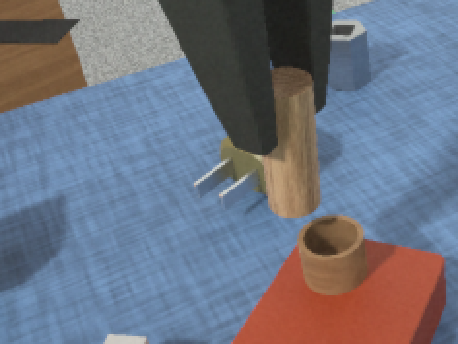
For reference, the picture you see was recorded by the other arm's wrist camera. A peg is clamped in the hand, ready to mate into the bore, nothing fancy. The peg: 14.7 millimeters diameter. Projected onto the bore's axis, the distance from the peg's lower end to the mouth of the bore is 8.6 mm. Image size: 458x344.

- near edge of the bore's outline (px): (334,254)
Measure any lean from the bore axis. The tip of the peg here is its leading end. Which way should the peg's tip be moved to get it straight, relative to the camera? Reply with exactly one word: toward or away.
toward
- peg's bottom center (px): (294,200)
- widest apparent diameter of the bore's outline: 55 px
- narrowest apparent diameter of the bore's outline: 36 px
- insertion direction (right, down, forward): [0.06, 0.82, 0.57]
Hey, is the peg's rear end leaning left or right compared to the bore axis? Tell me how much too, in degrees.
right, 3°
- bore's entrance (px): (330,236)
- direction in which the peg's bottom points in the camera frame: [-0.01, 0.81, 0.59]
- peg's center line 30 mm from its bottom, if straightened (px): (278,109)
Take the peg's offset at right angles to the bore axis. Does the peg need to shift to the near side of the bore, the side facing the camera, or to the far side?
near
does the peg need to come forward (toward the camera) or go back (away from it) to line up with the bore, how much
forward, 8 mm
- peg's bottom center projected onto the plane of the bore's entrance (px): (298,223)
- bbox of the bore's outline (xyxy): [303, 218, 357, 255]
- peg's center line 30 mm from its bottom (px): (286,110)
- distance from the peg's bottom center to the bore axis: 0.011 m
